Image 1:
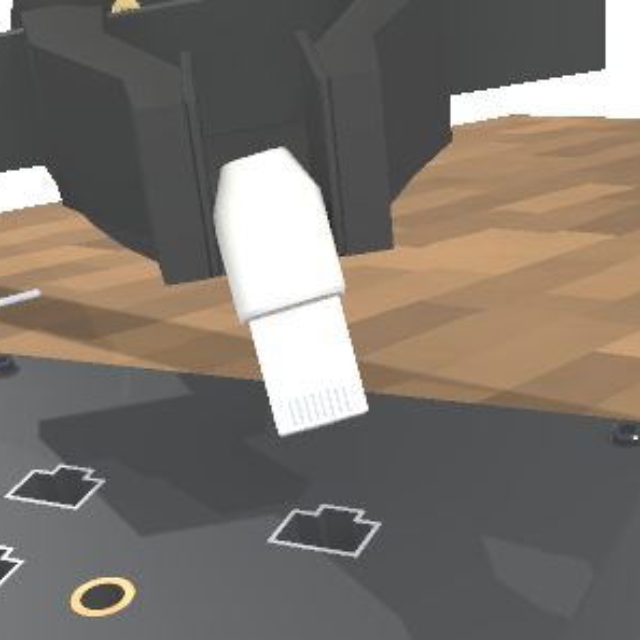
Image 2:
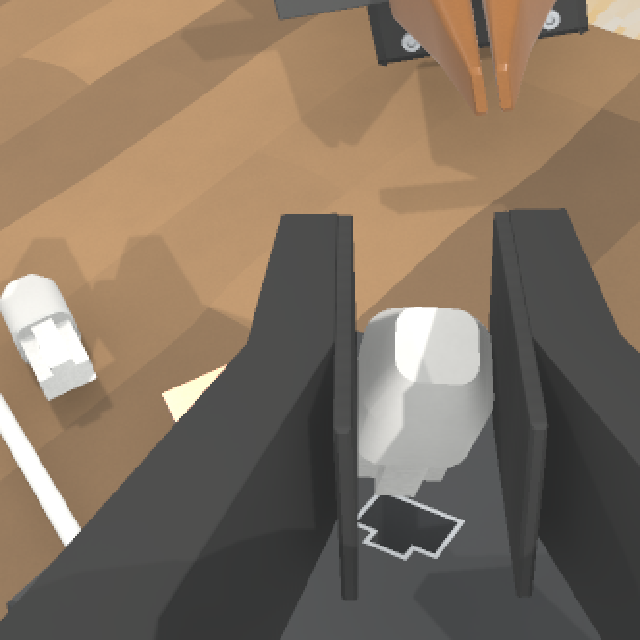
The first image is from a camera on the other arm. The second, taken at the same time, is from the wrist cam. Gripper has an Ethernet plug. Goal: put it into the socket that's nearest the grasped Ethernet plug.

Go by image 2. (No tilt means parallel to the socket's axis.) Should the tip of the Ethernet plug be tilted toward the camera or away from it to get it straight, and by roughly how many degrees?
Toward the camera, 31°
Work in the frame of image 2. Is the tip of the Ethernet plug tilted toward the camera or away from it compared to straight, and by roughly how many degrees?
Away from the camera, 31°
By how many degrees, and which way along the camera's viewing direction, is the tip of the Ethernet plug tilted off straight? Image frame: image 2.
31° away from the camera
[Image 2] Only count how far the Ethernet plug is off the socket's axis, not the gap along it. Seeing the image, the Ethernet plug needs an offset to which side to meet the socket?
The right
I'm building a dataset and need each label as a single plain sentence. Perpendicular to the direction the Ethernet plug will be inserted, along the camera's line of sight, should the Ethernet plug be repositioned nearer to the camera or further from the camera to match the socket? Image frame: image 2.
It should be repositioned further from the camera.
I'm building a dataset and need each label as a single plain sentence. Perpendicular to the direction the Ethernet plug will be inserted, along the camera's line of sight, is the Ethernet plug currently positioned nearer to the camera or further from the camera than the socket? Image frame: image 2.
It is positioned nearer to the camera.
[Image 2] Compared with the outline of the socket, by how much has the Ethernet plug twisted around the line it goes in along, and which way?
Anticlockwise, 31°.
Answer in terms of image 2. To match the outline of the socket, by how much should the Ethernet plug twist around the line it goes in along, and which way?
Clockwise, 31°.
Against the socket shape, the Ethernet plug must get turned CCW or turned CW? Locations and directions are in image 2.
CW
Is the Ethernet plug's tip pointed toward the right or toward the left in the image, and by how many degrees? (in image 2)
Toward the left, 7°
